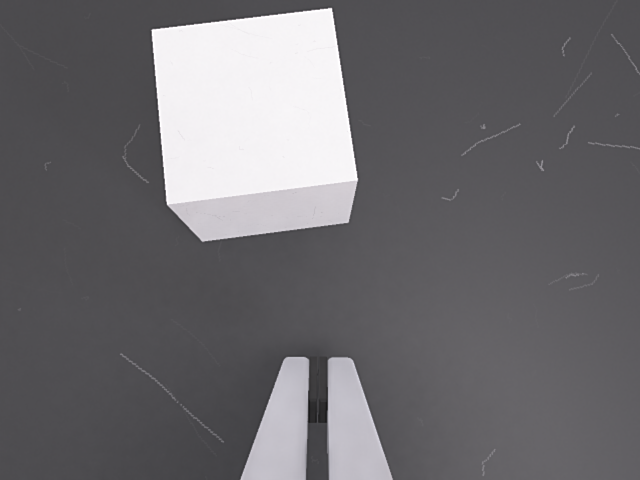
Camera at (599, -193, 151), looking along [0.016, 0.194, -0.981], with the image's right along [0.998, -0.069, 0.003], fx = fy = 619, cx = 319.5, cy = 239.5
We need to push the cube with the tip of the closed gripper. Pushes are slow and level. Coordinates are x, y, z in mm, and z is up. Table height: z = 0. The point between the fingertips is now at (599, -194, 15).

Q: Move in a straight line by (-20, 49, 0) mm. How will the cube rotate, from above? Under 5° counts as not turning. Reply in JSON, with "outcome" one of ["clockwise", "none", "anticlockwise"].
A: {"outcome": "clockwise"}

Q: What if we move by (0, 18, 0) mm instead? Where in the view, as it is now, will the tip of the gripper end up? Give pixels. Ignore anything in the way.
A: (312, 282)

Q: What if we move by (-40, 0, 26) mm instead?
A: (91, 384)

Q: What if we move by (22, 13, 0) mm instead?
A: (415, 297)
